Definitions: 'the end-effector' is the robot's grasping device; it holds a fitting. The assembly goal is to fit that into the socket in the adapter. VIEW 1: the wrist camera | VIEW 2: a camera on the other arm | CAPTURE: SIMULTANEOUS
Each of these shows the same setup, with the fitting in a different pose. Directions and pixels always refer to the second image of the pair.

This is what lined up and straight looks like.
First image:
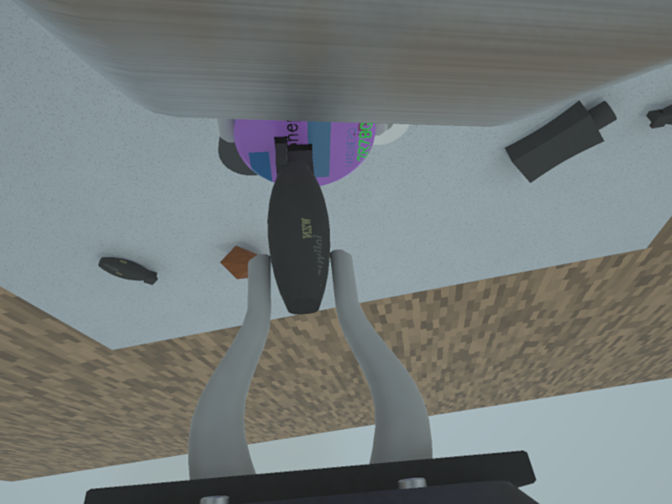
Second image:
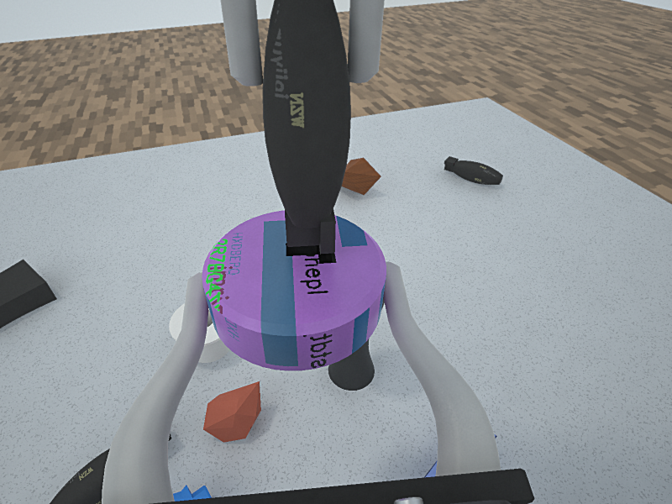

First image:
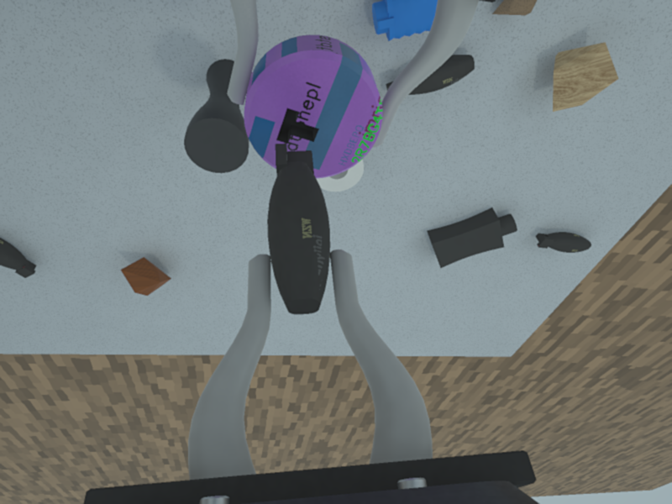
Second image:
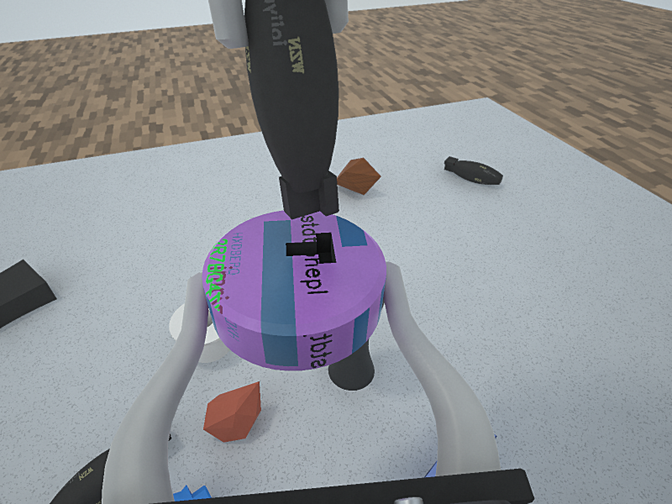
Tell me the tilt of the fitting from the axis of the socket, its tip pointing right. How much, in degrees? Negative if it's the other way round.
5

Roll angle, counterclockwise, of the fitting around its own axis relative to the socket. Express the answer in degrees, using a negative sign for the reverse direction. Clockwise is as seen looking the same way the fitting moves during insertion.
21

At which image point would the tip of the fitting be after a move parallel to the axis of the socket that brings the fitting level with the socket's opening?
(309, 236)

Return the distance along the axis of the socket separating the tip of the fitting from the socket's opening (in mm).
9

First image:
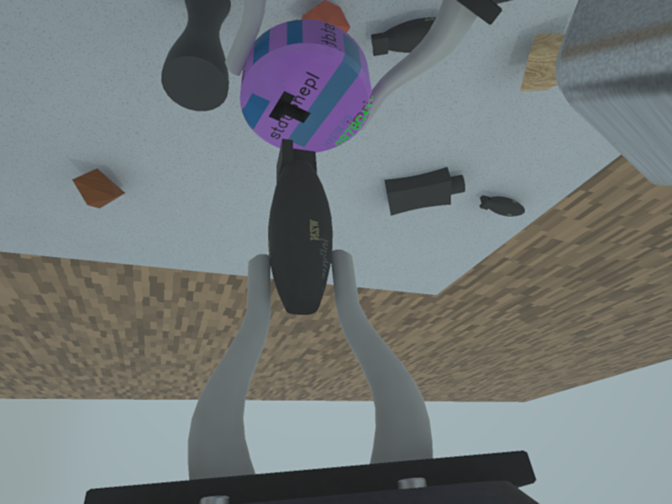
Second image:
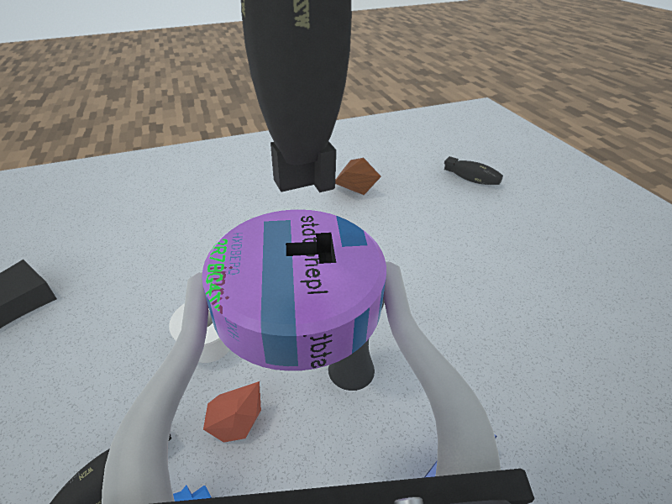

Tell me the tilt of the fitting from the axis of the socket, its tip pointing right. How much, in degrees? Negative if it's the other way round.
0

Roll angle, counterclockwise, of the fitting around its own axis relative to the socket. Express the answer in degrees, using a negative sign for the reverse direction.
18

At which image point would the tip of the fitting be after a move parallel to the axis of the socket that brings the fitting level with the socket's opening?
(303, 249)

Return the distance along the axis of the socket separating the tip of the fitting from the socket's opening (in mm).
22

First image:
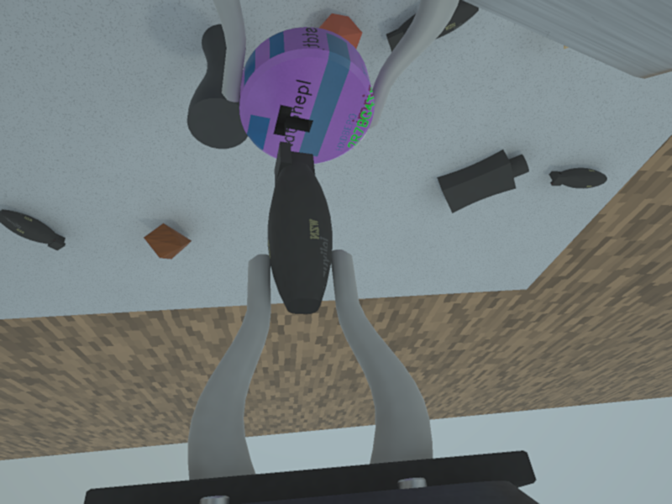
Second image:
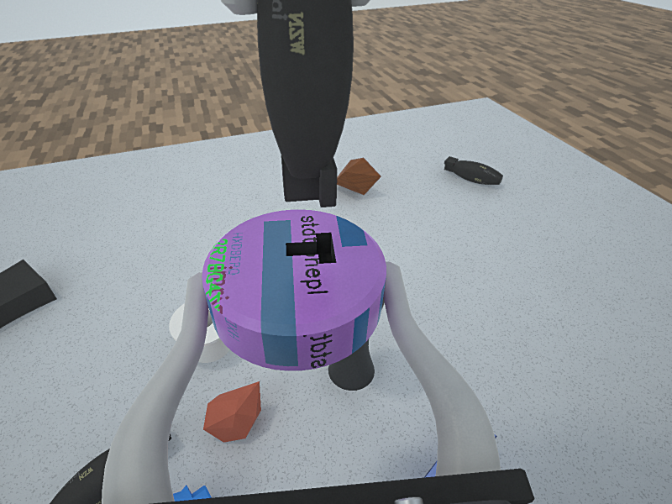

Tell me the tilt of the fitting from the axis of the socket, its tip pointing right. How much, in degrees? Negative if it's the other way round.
0

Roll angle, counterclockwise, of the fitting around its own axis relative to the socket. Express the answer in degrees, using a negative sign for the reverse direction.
3

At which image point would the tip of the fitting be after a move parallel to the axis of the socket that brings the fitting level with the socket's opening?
(309, 243)

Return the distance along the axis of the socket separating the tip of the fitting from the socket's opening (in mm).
16

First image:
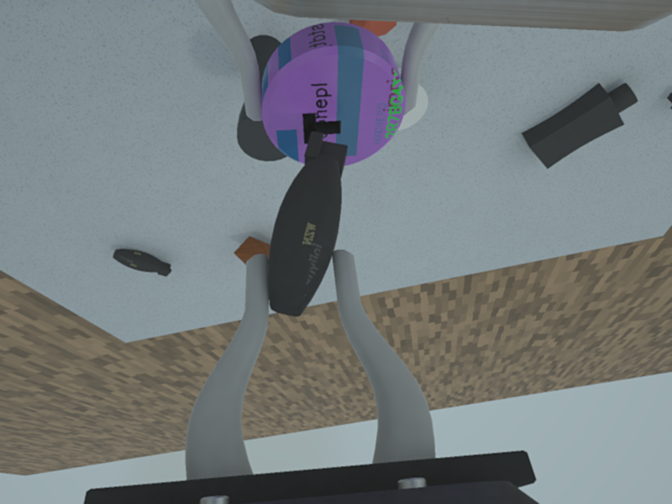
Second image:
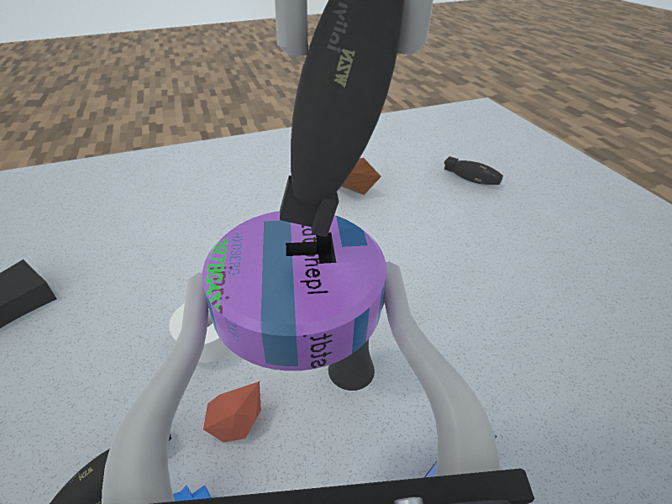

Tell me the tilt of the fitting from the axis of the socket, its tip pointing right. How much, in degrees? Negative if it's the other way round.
-17

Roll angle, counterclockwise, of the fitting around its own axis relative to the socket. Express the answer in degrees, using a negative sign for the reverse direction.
-2

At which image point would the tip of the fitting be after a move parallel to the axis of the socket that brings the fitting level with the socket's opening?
(303, 247)

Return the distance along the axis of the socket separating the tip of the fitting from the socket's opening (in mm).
9
